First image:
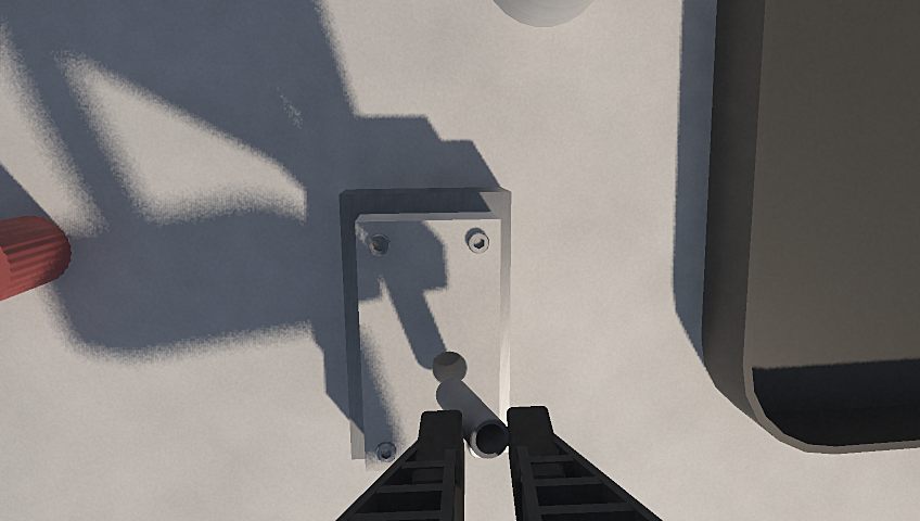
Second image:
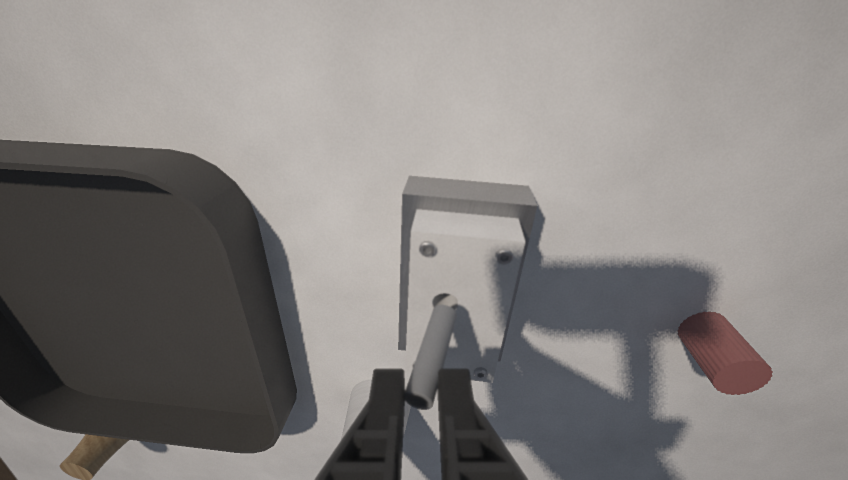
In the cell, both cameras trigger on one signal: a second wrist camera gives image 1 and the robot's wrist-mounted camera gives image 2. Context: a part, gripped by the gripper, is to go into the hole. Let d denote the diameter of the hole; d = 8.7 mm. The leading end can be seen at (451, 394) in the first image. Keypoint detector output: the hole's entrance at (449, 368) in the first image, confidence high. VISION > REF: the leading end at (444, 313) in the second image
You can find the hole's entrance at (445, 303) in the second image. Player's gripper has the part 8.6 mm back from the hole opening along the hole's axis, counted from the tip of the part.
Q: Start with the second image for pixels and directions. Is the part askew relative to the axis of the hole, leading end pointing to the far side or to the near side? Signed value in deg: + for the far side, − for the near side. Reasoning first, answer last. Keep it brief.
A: If it were straight, the part would be seen about 42° from end-on
It's seen about 49° from end-on
Its rear end leans 49 - 42 = 7° to the far side, so its leading end points to the near side
Answer: -7

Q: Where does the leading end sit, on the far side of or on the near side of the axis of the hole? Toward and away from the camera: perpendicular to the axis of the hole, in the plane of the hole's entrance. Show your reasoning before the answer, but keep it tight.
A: The second image: leading end at (444, 313), hole at (445, 303)
The first image: leading end at (451, 394), hole at (449, 368)
Let g be the gap along the axis, d the offset away from the second image's camera, and s the offset to the right in the second image
s ≈ 0.1 mm
In the second image it looks 3.1 mm out along the axis: 0.65 g + 0.76 d = 3.1
In the first image it looks 6.1 mm out along the axis: 0.37 g - 0.92 d - 0.12 s = 6.1
Solving: g = 8.5 mm, d = -3.2 mm
Answer: Near side

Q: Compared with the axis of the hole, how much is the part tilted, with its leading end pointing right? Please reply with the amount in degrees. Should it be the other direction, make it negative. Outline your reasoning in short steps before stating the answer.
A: Leading end at (444, 313)
30 mm back along its center line: (418, 400)
If it were straight, that would be at (439, 396)
The difference has a component of 21.0 px left
At about 3.99 px/mm, that's 21.0 / 3.99 = 5.3 mm
Its rear end leans asin(5.3 / 30) = 10° that way, so its leading end points right
Answer: 10
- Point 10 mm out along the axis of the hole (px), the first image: (452, 383)
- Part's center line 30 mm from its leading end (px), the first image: (489, 438)
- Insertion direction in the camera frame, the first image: [-0.08, -0.19, 0.98]
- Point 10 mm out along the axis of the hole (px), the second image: (443, 324)
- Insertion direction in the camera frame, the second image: [0.10, -0.50, 0.86]
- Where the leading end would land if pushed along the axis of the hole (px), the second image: (445, 296)
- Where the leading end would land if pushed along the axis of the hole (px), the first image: (449, 380)
